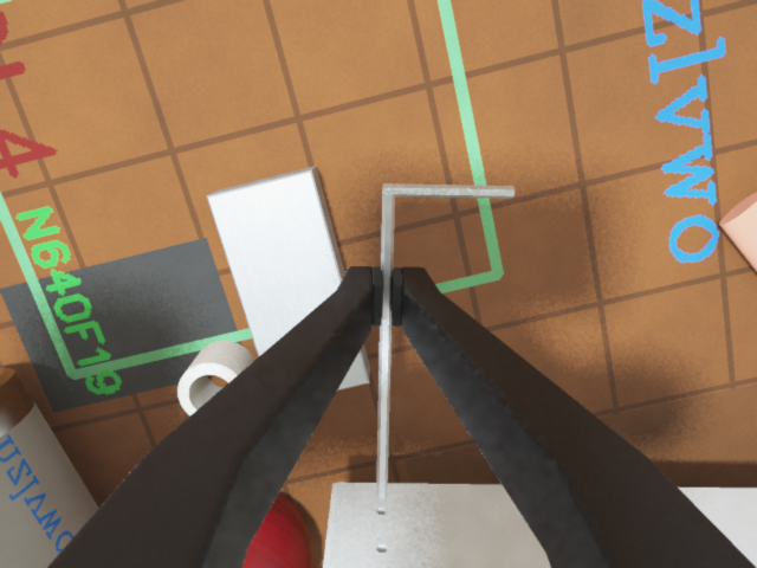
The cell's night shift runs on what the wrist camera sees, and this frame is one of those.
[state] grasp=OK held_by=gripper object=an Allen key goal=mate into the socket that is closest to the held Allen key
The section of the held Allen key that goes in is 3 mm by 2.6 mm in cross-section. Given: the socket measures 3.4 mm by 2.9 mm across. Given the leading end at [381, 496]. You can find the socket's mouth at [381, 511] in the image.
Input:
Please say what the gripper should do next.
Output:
It's lined up and straight, so slide it straight in.

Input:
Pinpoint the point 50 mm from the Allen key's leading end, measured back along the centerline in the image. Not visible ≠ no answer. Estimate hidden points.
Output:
[385, 325]

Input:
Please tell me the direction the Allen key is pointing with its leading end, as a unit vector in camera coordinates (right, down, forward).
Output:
[-0.02, 0.96, 0.28]

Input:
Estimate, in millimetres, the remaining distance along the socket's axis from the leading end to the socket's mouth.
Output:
4.8 mm

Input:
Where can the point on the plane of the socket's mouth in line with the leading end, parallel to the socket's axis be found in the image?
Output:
[381, 511]

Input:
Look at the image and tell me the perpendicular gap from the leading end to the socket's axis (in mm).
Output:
0.0 mm
